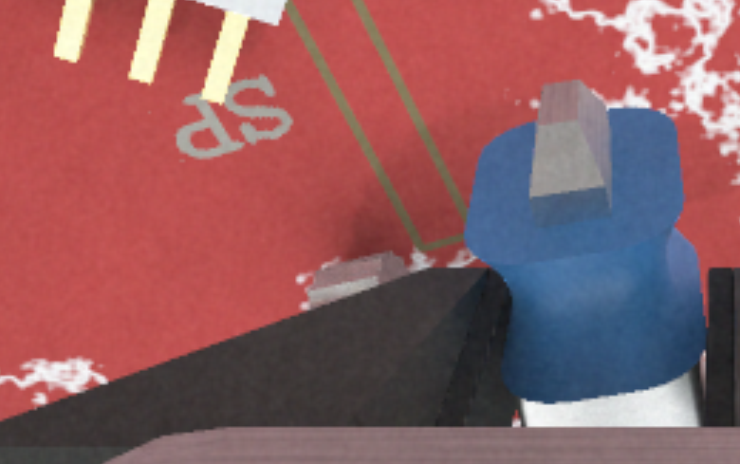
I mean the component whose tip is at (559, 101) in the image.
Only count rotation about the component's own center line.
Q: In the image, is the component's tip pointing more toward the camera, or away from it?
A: toward
